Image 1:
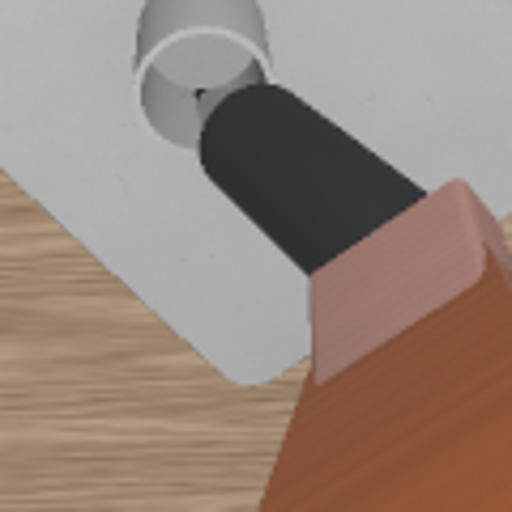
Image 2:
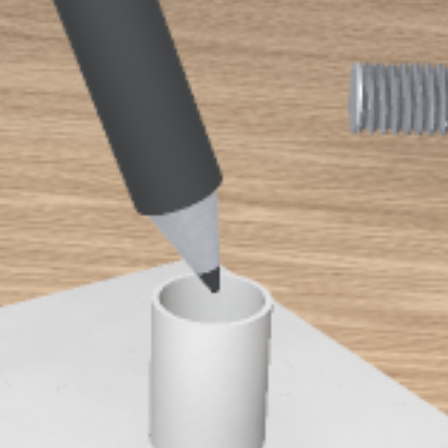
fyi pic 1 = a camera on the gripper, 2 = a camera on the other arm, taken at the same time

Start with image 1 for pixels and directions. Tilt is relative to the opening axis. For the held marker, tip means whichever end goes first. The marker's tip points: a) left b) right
a
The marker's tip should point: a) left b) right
b
